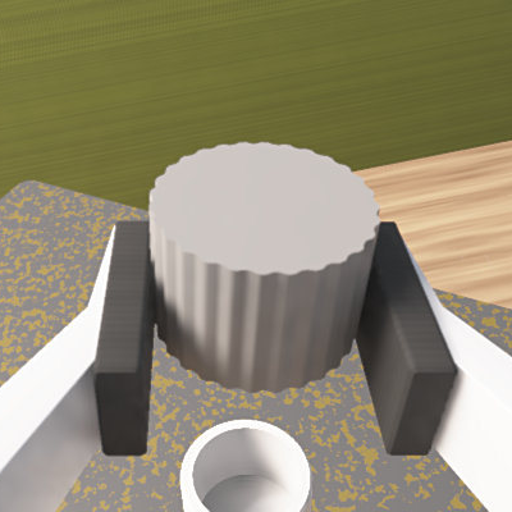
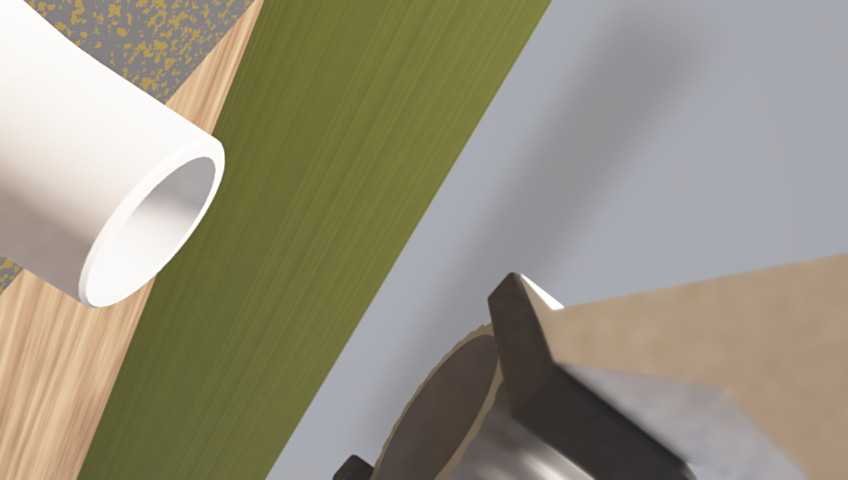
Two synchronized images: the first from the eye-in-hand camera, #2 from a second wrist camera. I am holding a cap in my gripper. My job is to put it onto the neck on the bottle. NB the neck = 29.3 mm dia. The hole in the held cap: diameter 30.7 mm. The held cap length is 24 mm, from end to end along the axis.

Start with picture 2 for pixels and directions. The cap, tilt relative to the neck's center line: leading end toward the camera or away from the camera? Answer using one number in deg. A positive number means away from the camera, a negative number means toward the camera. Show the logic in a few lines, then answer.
Leading end at x=434, y=416
10 mm back along its center line: x=484, y=452
If it were straight, that would be at x=487, y=449
The difference has a component of 0.7 px away from the camera
At about 2.55 px/mm, that's 0.7 / 2.55 = 0.3 mm
Its tail end leans asin(0.3 / 10) = 2° that way, so its leading end points toward the camera
=> -2
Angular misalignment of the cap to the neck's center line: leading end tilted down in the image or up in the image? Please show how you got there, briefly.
Leading end at x=434, y=416
10 mm back along its center line: x=484, y=452
If it were straight, that would be at x=487, y=449
The difference has a component of 4.4 px down in the image
At about 6.65 px/mm, that's 4.4 / 6.65 = 0.7 mm
Its tail end leans asin(0.7 / 10) = 4° that way, so its leading end points up in the image
=> up
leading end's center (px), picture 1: x=254, y=312
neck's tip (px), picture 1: x=246, y=473
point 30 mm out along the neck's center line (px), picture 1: x=243, y=383
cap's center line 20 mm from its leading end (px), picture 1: x=261, y=222
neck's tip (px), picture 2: x=163, y=224
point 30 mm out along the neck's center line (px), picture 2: x=336, y=334
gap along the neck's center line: 49.6 mm
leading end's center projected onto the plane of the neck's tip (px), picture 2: x=153, y=239
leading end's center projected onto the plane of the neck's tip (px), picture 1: x=257, y=475
